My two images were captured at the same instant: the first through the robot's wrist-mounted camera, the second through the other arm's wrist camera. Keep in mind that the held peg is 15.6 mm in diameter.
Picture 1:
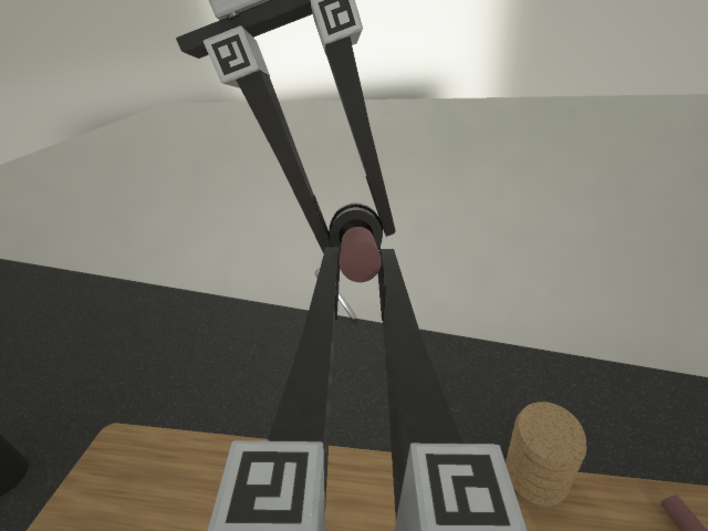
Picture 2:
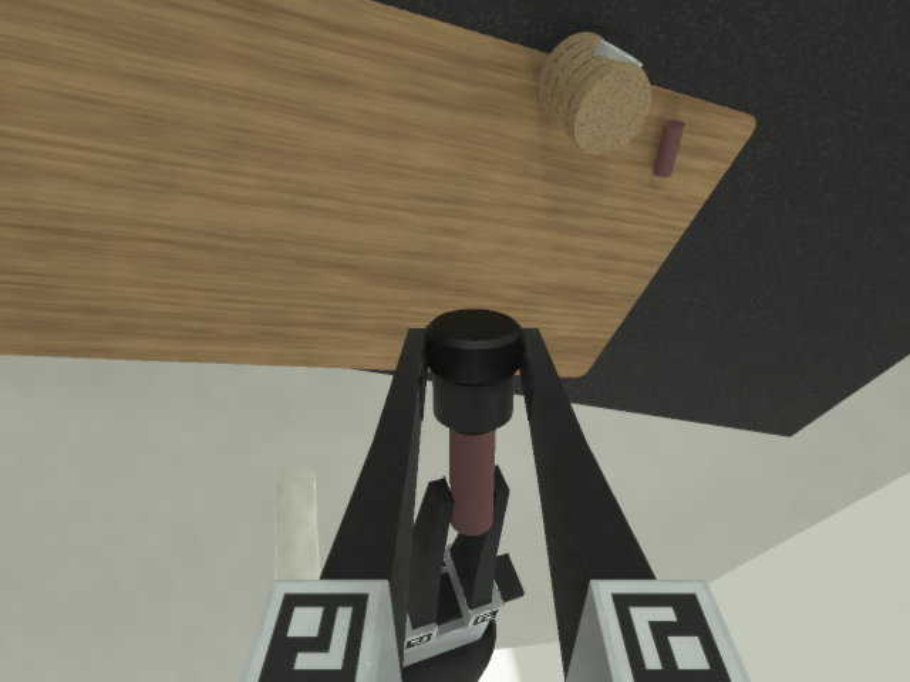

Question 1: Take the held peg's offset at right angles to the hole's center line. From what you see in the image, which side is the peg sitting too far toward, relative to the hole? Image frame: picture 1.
The right

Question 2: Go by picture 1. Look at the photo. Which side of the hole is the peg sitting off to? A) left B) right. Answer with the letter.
B

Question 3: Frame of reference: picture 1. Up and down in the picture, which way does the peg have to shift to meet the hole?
Up

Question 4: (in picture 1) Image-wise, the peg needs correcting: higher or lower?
Higher
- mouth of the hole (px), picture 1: (356, 236)
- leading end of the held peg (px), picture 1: (358, 243)
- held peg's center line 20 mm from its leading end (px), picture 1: (358, 250)
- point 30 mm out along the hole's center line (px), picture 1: (357, 247)
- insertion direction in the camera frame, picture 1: [-0.02, -0.23, 0.97]
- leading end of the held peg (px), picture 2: (472, 421)
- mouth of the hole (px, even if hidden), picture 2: (472, 410)
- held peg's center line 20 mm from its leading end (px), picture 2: (472, 470)
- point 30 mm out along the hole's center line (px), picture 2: (472, 484)
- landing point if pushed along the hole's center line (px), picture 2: (472, 407)
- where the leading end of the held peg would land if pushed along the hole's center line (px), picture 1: (357, 241)
